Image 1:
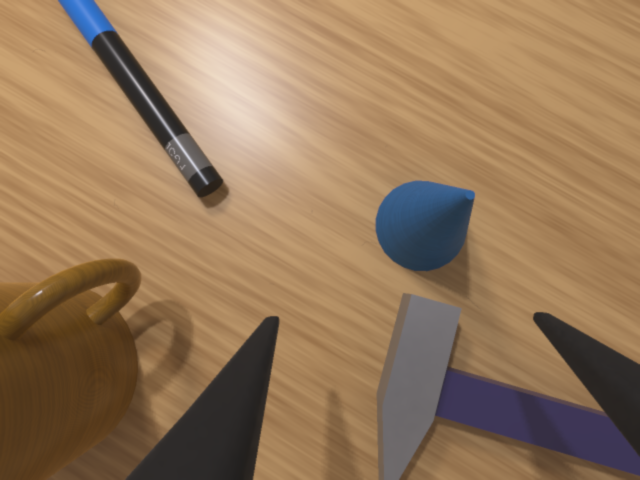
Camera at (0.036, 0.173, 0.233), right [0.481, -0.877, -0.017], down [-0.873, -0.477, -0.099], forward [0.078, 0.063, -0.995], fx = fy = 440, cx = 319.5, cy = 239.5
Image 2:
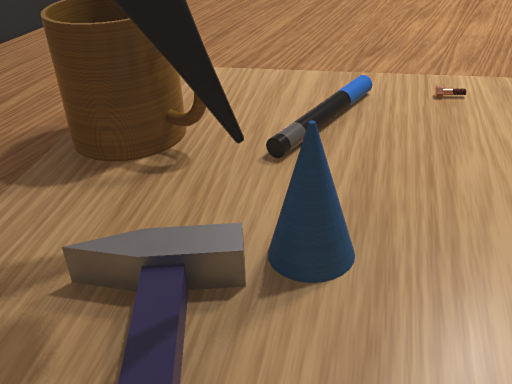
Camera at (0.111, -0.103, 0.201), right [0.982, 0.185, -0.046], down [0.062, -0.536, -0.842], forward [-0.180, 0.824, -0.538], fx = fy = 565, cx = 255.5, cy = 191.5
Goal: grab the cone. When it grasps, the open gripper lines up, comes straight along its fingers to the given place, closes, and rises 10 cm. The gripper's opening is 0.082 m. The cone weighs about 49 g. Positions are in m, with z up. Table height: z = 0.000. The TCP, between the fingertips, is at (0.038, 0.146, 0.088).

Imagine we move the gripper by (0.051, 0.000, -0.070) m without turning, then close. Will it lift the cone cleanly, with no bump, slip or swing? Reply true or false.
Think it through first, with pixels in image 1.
Open fingertips: (345, 216) and (513, 213)
Their height above the table: 0.019 m
Way in: clear.
The fingers overlap it by 0.034 m from their tips.
Width at the pads: 0.037 m
Once gripped, the pads press on it about 20° from head-on.
Weight: about 49 g
Center of mass: (430, 219)
The pads can hold that.
Answer: true
